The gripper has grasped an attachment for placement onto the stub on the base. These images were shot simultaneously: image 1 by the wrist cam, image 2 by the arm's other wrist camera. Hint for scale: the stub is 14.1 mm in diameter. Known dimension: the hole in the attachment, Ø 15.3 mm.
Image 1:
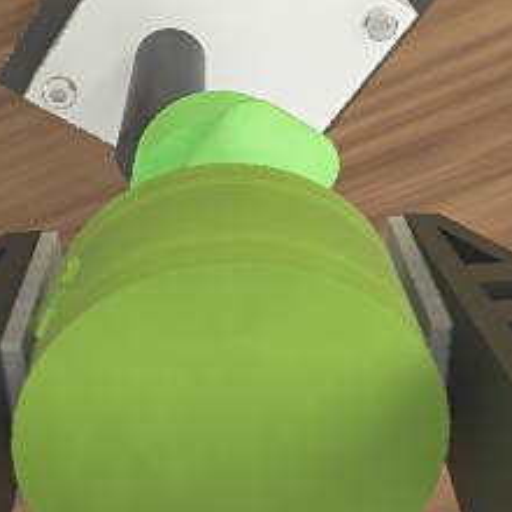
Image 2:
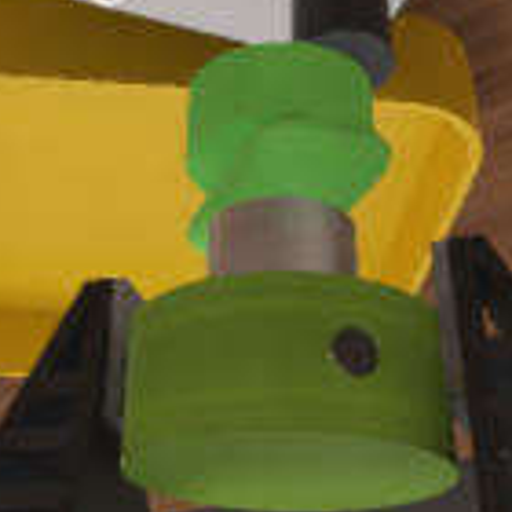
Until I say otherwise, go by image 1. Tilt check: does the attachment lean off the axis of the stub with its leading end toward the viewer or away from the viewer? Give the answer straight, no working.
away
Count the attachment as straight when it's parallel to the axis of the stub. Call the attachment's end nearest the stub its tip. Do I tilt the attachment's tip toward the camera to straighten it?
Yes.
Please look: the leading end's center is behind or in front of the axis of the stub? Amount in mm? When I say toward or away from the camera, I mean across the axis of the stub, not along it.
in front, 0.6 mm
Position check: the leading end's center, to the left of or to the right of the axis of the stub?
right
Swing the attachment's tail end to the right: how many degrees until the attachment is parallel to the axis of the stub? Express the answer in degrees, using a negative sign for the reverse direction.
0
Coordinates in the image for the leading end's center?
[218, 167]
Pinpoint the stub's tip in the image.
[160, 156]
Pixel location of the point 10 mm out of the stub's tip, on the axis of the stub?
[157, 193]
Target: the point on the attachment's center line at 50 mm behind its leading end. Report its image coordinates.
[232, 429]
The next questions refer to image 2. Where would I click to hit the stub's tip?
[342, 66]
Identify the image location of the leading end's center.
[278, 96]
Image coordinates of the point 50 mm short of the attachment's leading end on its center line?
[285, 457]
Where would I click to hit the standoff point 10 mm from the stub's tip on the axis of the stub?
[345, 122]
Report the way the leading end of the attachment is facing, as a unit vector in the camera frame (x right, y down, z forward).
[0.05, -0.87, 0.50]
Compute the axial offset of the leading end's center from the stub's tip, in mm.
3.6 mm
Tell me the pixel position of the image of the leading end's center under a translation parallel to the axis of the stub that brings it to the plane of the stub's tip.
[278, 77]
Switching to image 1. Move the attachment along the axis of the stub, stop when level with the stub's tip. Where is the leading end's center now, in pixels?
[218, 154]
